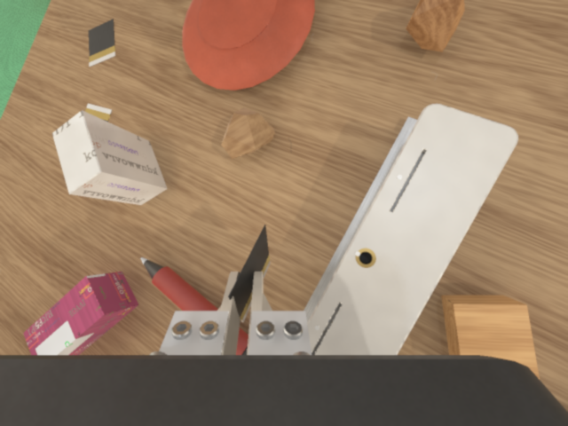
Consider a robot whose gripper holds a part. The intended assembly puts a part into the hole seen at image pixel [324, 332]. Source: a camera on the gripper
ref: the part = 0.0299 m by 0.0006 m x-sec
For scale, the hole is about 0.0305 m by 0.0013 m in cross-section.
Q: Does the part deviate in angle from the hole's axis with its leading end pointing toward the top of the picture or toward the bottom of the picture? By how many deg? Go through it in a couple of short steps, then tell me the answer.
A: Leading end at (257, 291)
30 mm back along its center line: (250, 265)
If it were straight, that would be at (227, 305)
The difference has a component of 38.8 px toward the top of the picture
At about 2.77 px/mm, that's 38.8 / 2.77 = 14.0 mm
Its tail end leans asin(14.0 / 30) = 28° that way, so its leading end points toward the bottom of the picture
Answer: Down, 28 deg

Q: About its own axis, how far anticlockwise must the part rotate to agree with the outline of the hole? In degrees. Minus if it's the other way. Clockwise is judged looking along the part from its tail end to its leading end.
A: -11

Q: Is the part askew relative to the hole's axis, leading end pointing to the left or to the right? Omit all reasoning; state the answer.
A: Left

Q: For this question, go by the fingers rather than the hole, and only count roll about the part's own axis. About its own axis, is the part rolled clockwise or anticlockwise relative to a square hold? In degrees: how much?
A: Clockwise, 23 deg

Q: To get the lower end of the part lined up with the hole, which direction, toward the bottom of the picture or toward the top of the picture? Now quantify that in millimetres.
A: Down, 18.0 mm

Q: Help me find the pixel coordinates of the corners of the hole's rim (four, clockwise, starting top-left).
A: (339, 302), (342, 304), (310, 362), (307, 360)

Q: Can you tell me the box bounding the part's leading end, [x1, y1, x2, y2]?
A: [242, 264, 269, 321]

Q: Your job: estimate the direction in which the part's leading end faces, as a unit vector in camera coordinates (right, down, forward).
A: [0.04, 0.56, 0.83]

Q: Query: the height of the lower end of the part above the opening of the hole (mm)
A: 7.8 mm

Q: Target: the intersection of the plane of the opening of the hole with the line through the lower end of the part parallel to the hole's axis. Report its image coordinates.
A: (262, 288)

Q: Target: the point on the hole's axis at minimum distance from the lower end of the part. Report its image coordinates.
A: (322, 338)
